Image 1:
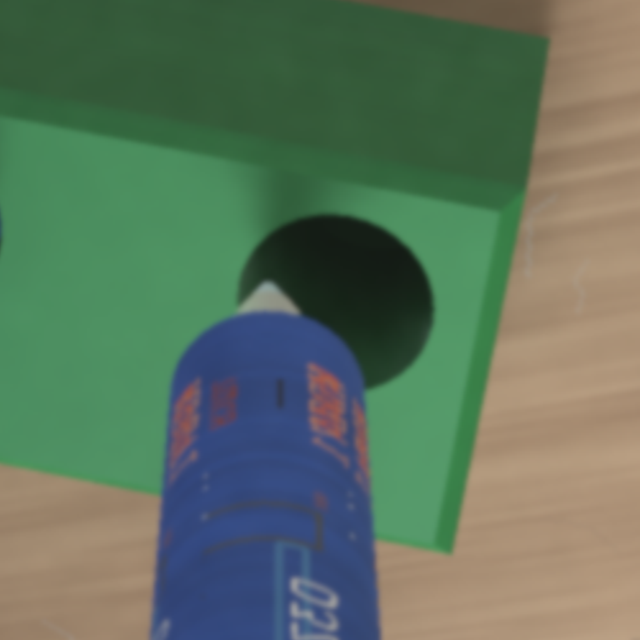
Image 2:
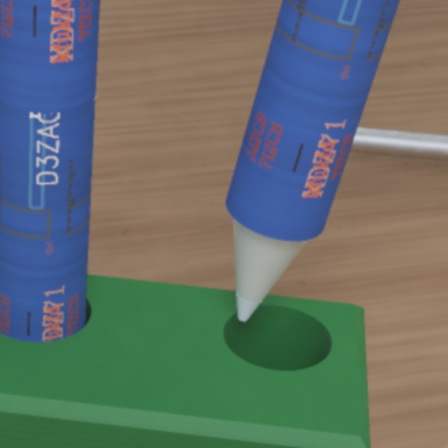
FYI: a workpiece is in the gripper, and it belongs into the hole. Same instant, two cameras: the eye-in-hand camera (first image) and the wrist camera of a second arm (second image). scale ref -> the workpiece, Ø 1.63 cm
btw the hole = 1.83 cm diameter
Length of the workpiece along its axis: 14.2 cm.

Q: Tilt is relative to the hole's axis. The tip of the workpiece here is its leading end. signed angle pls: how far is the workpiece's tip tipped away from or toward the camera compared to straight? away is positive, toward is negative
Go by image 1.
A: +3°

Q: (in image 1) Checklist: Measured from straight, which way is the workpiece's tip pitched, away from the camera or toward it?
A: The tip is pitched 3° away from the camera.

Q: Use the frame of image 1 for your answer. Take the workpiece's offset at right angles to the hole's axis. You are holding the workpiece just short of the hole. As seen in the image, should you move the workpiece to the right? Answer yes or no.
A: Yes

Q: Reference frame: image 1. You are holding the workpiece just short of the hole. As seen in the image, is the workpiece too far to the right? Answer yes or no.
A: No

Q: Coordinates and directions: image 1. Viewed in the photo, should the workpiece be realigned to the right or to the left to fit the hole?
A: Right

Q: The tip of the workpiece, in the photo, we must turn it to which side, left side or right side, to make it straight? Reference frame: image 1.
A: right

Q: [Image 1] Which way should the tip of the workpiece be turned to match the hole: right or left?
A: Right
